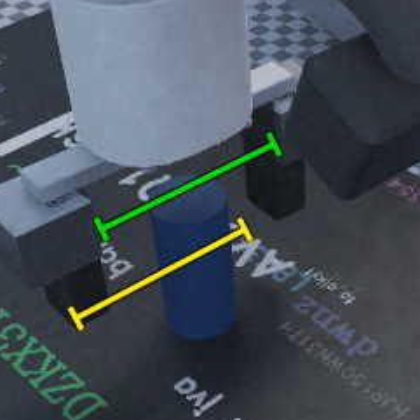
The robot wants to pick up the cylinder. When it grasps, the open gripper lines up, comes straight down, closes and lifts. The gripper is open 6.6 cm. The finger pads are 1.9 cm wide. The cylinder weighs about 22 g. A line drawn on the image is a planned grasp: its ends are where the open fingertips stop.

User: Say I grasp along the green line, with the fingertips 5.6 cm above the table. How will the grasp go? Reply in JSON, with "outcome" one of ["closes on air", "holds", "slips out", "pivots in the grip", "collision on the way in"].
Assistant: {"outcome": "closes on air"}
